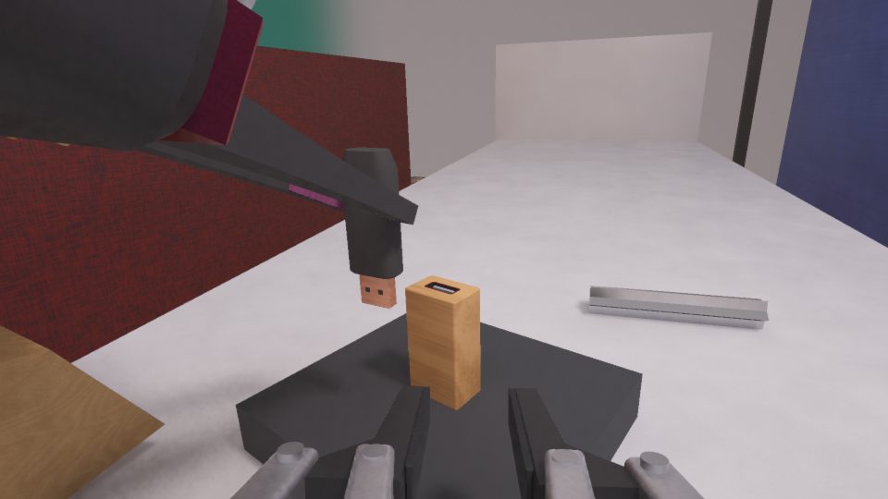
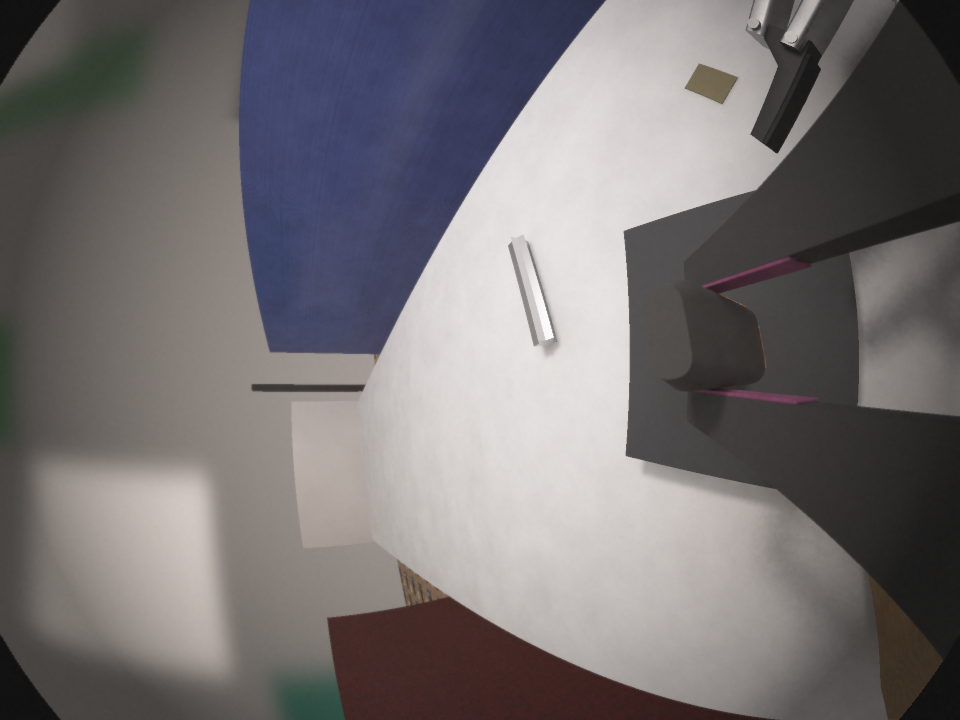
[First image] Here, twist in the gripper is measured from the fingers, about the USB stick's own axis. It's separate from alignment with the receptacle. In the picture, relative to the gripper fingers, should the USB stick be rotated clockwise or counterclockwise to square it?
It should be rotated clockwise.

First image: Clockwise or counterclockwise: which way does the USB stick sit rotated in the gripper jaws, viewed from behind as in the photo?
Counterclockwise

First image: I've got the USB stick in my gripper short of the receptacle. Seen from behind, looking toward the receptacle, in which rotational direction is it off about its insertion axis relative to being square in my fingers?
Counter-clockwise

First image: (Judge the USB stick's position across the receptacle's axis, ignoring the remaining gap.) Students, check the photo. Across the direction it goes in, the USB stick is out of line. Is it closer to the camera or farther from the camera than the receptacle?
Closer

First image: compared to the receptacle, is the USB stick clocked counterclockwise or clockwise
counterclockwise

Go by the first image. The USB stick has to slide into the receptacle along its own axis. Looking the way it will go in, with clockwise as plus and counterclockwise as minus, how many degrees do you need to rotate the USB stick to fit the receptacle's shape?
+10°

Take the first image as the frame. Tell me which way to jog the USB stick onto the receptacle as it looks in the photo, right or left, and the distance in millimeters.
Right, 23.1 millimeters

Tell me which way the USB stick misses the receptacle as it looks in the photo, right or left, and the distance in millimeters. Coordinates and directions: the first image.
Left, 23.1 millimeters
